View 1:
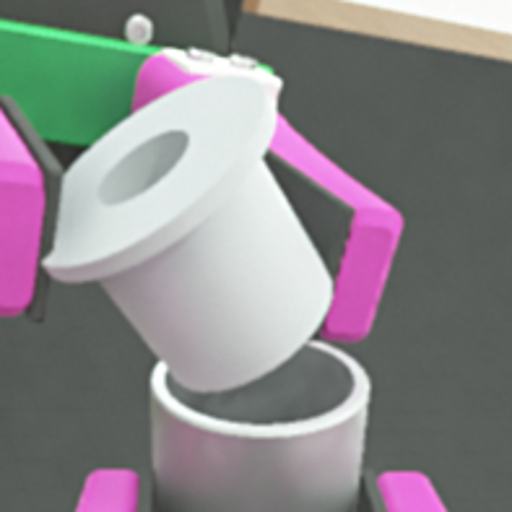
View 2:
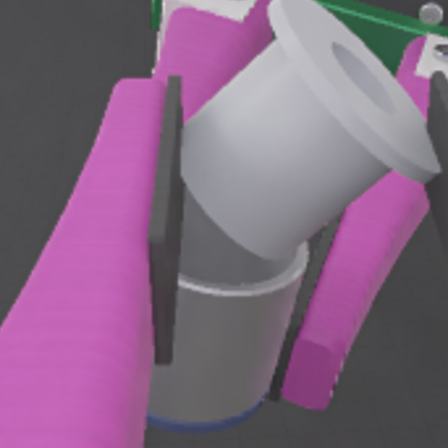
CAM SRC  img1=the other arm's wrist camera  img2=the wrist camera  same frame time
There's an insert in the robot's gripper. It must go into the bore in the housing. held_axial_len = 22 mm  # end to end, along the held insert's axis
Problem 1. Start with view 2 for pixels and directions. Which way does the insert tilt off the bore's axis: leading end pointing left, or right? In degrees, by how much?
32.1° left
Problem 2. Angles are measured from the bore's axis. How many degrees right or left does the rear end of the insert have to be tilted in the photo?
32.1° left.
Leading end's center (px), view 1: (247, 322)
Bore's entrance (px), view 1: (258, 377)
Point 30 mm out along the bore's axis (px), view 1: (268, 109)
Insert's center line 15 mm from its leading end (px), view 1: (178, 221)
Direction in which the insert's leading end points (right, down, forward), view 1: [0.53, 0.60, 0.60]
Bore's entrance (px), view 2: (213, 228)
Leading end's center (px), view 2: (233, 191)
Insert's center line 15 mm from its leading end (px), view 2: (320, 116)
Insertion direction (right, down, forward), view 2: [-0.20, 0.87, 0.45]
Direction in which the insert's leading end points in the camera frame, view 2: [-0.69, 0.64, 0.33]
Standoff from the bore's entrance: 7 mm
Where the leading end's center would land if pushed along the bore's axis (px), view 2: (222, 234)
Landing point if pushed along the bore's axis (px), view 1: (246, 375)
